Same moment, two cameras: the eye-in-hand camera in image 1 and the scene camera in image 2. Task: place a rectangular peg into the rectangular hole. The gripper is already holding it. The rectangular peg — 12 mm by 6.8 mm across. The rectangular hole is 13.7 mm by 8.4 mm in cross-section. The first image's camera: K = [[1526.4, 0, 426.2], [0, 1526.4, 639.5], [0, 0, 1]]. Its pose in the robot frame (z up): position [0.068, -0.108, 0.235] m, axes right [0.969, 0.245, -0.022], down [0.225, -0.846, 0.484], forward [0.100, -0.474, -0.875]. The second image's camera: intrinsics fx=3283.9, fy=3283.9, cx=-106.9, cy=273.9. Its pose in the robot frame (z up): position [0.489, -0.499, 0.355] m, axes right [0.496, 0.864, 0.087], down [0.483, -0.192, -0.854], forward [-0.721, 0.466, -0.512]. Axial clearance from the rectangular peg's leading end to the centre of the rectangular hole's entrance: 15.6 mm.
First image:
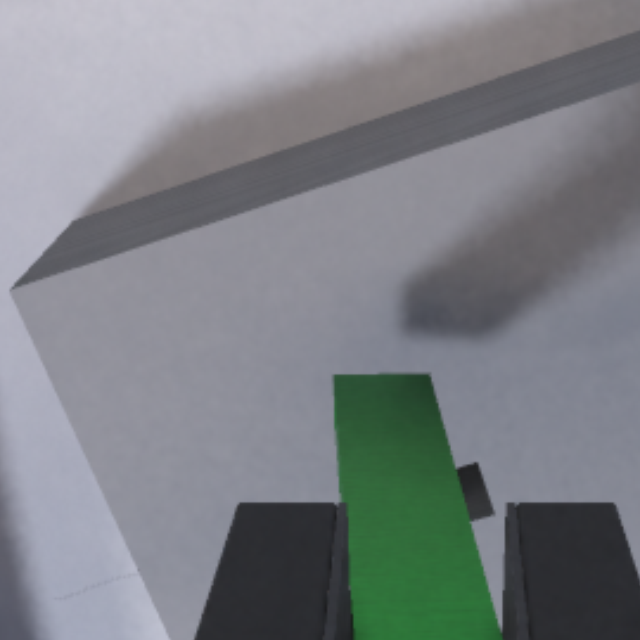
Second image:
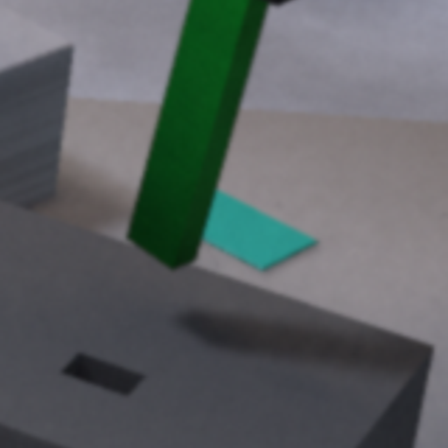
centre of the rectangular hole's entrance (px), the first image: (439, 502)
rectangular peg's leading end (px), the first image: (381, 400)
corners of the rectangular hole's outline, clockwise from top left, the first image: (384, 489), (477, 461), (495, 514), (403, 541)
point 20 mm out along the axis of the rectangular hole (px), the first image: (437, 564)
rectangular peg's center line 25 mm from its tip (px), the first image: (393, 469)
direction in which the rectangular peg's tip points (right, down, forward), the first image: [-0.08, -0.45, 0.89]
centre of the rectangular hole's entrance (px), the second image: (103, 374)
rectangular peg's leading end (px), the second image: (160, 249)
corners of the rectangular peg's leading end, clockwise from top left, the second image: (125, 238), (149, 228), (196, 261), (172, 271)
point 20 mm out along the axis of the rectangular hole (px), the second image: (116, 280)
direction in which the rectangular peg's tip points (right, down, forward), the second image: [-0.18, 0.82, 0.54]
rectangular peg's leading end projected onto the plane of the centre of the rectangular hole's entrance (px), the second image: (150, 321)
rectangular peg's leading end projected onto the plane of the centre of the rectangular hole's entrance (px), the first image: (387, 359)
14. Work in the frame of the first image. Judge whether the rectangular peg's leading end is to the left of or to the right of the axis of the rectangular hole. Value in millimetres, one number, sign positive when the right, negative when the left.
-8.7
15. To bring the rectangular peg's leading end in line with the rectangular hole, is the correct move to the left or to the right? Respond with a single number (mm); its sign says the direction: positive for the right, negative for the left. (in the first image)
8.7
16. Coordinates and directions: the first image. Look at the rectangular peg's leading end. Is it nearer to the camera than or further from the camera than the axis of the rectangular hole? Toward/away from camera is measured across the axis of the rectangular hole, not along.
nearer
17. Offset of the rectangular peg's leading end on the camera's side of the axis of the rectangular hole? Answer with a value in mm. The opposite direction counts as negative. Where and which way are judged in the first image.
20.1
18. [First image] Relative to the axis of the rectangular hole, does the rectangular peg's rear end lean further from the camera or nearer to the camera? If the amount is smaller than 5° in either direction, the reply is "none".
none
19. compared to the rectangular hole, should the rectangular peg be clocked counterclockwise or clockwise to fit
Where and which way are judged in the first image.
counterclockwise
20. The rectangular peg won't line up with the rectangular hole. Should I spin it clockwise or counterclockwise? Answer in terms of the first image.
Spin it 18.0° counterclockwise.
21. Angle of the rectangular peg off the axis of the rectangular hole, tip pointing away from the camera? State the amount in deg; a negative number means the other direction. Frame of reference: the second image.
1.8
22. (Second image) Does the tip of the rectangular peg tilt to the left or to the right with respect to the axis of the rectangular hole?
left
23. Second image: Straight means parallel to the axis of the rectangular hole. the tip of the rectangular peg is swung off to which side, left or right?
left
